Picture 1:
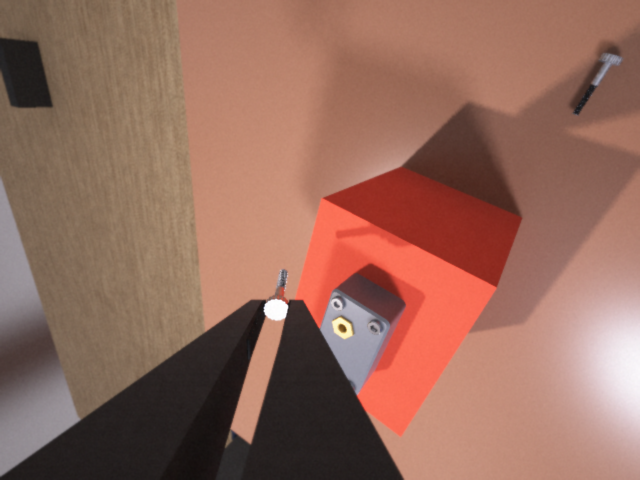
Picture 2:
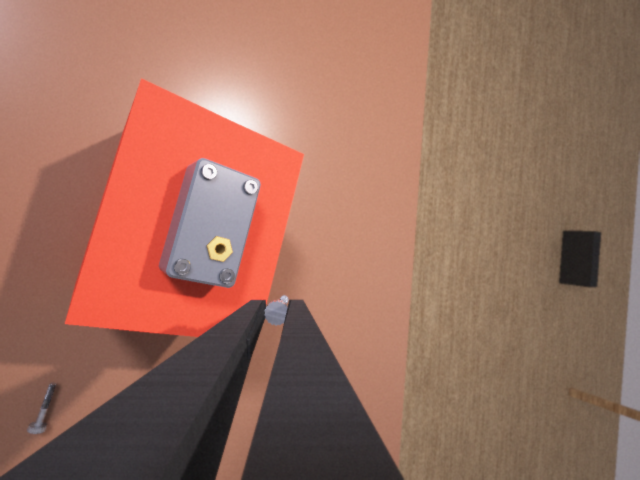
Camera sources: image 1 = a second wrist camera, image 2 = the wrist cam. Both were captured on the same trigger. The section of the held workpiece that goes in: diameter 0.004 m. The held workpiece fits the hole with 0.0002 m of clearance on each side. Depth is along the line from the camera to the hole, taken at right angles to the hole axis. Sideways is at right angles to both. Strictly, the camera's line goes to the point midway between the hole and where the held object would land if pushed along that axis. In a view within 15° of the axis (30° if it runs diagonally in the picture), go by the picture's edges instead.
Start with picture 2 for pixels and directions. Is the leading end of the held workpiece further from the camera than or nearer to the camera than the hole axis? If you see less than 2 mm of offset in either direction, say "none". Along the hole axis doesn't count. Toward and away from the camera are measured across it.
further
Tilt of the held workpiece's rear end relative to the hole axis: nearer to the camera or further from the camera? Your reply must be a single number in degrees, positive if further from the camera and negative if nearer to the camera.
-32.2
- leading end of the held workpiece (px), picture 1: (283, 272)
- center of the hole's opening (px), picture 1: (342, 328)
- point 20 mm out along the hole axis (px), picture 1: (318, 352)
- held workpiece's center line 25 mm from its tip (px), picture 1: (277, 303)
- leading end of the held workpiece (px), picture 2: (284, 299)
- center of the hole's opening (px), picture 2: (220, 249)
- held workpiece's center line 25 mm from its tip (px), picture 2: (277, 311)
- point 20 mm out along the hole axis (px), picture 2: (236, 252)
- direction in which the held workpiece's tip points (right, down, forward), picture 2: [0.00, -0.01, 1.00]
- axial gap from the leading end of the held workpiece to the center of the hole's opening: 8 mm
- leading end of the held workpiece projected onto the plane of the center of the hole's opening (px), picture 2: (277, 296)
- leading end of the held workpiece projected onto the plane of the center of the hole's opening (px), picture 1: (293, 266)
